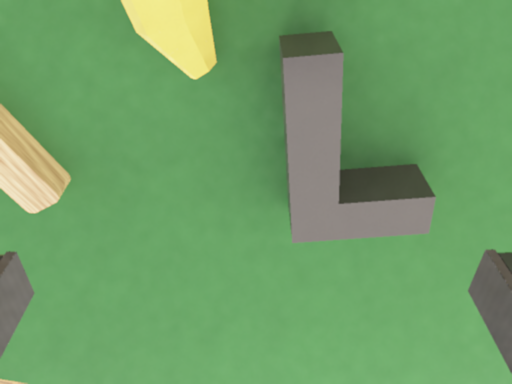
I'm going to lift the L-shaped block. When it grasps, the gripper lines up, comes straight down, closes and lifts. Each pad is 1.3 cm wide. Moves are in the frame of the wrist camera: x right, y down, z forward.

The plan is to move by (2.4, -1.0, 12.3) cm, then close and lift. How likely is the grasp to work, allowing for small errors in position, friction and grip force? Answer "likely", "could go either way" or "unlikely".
unlikely
